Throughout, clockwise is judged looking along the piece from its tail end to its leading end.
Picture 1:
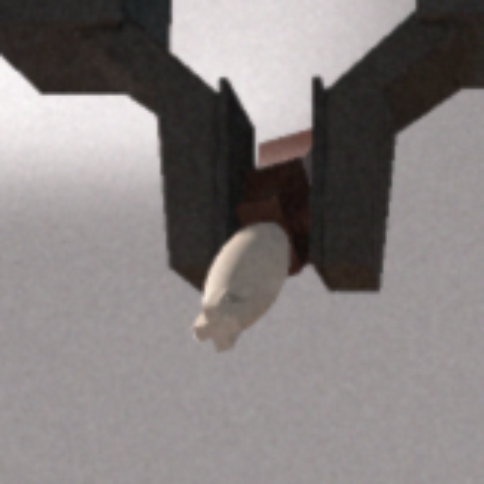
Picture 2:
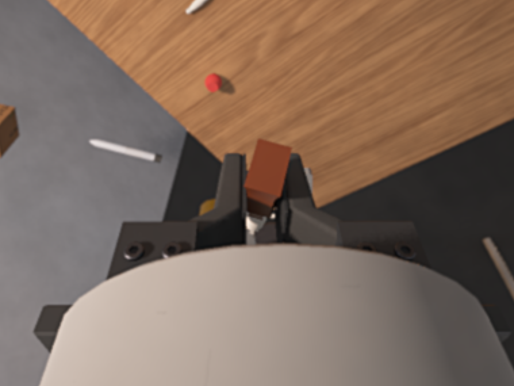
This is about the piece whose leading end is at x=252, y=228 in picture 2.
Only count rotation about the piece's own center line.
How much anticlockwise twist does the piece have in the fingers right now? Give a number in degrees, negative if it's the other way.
-16
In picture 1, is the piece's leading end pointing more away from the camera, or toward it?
toward
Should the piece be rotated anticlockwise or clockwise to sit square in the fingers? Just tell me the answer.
anticlockwise
